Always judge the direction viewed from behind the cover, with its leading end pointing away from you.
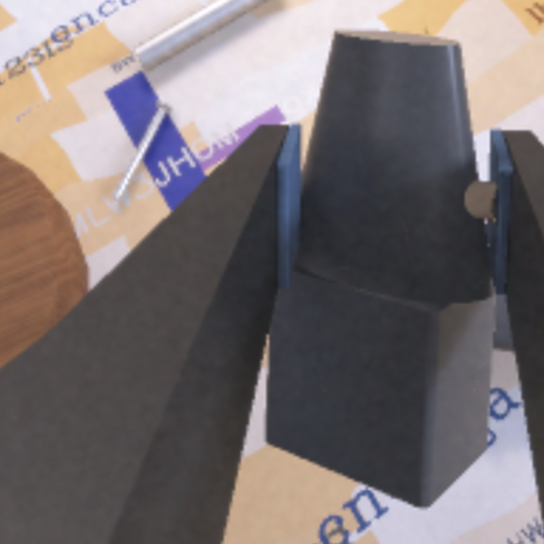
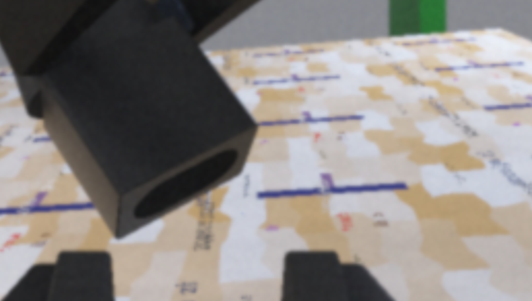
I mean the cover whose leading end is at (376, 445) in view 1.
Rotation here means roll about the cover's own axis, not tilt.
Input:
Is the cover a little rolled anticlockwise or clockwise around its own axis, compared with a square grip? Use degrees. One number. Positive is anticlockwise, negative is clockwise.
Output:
-31.7
